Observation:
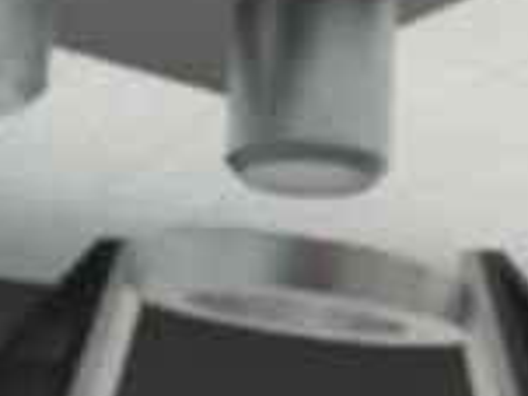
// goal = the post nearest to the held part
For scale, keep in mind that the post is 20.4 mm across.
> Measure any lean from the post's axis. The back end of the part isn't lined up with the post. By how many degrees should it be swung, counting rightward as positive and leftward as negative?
+5.1°

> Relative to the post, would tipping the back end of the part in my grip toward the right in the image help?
Yes

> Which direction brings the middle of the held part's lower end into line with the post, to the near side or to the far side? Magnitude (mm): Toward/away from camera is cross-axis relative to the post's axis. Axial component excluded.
5.5 mm to the near side

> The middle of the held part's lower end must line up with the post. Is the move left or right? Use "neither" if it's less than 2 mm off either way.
neither

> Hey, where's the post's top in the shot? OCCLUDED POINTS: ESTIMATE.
(306, 181)

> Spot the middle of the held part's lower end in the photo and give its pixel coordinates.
(301, 267)

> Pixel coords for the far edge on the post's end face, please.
(305, 198)

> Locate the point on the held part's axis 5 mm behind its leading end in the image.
(296, 307)

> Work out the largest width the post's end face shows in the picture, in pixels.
135

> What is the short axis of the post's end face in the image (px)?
36

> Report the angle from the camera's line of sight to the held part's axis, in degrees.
80.4

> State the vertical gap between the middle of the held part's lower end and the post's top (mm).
9.6

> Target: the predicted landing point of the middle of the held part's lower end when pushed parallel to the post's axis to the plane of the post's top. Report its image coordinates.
(305, 193)

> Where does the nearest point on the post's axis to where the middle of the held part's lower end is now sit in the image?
(302, 259)

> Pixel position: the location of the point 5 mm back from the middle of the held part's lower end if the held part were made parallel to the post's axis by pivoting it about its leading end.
(299, 307)
